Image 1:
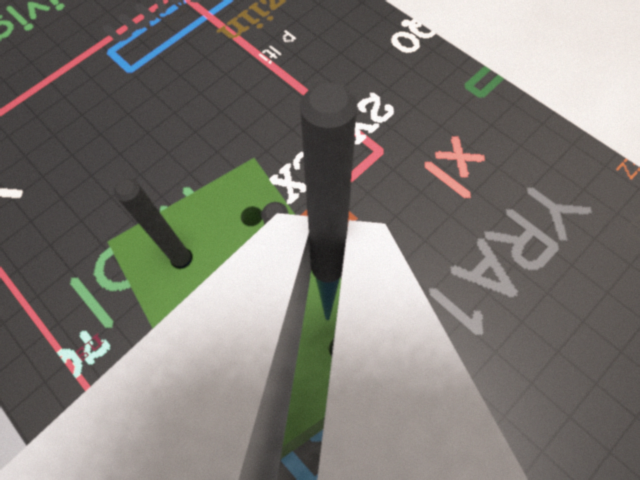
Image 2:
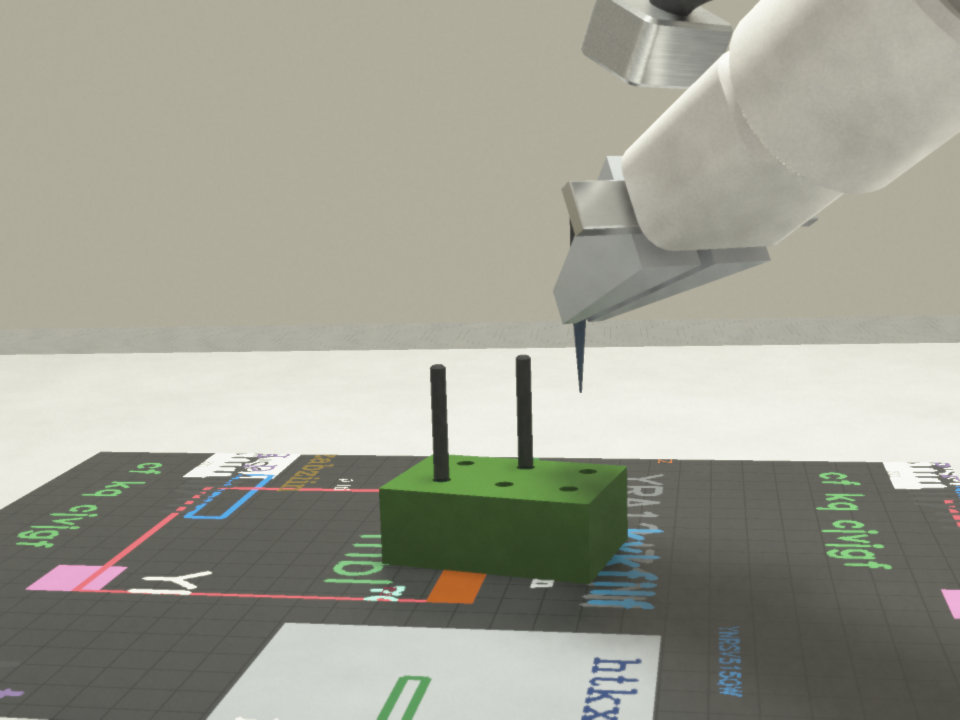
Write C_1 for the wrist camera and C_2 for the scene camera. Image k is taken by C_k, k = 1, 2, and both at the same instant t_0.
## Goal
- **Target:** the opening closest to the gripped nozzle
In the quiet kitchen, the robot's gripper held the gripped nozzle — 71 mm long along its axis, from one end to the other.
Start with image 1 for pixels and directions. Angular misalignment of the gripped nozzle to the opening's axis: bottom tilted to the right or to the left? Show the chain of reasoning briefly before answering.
Bottom at (327, 318)
50 mm back along its center line: (328, 204)
If it were straight, that would be at (313, 221)
The difference has a component of 15.0 px to the right
At about 7.31 px/mm, that's 15.0 / 7.31 = 2.1 mm
Its top leans asin(2.1 / 50) = 2° that way, so its bottom points to the left
Final answer: Left

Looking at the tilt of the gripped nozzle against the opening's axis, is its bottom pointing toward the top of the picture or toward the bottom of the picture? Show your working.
Bottom at (327, 318)
50 mm back along its center line: (328, 204)
If it were straight, that would be at (313, 221)
The difference has a component of 16.3 px toward the top of the picture
At about 6.54 px/mm, that's 16.3 / 6.54 = 2.5 mm
Its top leans asin(2.5 / 50) = 3° that way, so its bottom points toward the bottom of the picture
Final answer: Down
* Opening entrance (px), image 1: (341, 348)
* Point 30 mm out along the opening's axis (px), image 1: (339, 320)
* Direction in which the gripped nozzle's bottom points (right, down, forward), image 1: [0.01, 0.46, 0.89]
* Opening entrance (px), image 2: (587, 471)
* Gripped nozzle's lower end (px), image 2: (580, 393)
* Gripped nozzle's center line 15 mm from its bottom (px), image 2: (580, 353)
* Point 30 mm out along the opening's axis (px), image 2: (586, 393)
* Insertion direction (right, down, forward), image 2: [0.03, 0.98, 0.18]
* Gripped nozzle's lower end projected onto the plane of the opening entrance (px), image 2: (582, 472)
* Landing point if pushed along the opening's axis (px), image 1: (331, 347)

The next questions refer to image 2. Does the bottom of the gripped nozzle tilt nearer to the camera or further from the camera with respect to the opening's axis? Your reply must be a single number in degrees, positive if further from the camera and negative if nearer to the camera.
-4

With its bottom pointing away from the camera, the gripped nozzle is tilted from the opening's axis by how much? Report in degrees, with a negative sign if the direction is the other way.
-4

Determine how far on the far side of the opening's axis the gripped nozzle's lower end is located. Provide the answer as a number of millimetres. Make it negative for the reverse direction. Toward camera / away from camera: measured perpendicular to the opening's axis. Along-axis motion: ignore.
-1.5

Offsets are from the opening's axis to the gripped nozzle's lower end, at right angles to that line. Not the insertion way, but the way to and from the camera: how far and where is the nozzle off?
1.5 mm too close to the camera
